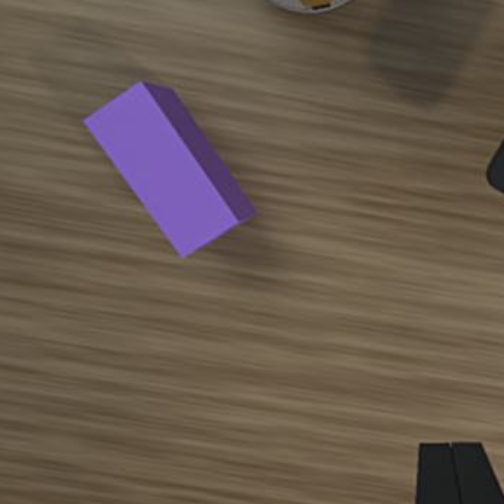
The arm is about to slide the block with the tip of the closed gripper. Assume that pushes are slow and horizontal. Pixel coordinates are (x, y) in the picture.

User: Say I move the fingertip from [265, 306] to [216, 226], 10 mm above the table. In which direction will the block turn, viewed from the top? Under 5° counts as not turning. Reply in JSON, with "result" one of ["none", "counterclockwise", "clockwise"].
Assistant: {"result": "none"}

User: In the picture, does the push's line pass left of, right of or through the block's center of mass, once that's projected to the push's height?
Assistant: Through it

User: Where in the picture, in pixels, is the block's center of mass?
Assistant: [177, 170]

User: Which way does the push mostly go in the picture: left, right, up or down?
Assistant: up
